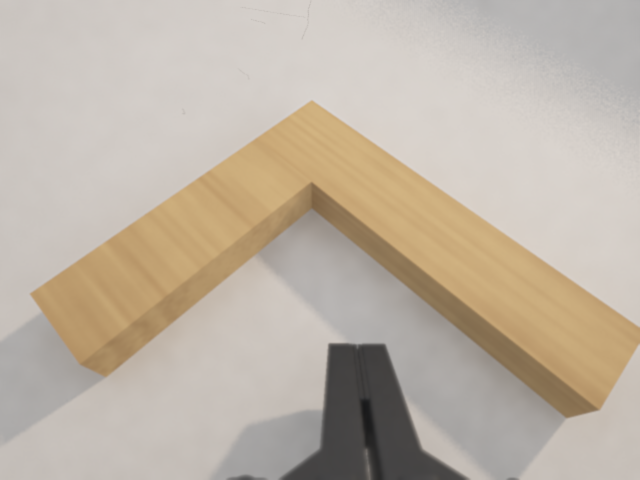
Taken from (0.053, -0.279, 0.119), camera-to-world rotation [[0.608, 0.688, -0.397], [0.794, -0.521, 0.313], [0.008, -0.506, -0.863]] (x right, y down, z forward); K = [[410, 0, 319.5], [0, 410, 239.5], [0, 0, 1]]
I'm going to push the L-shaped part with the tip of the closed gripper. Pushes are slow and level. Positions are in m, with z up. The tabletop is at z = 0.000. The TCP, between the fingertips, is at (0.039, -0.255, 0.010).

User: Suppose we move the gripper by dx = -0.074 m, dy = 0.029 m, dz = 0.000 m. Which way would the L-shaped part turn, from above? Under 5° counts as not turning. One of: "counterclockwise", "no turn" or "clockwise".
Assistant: clockwise

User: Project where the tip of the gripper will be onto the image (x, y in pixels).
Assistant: (285, 147)

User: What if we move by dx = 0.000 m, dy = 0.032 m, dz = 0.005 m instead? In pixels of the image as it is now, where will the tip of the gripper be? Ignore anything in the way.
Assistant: (446, 290)

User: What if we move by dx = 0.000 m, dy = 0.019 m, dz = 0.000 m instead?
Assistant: (408, 324)

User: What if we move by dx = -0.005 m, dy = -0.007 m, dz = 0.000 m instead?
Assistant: (322, 368)
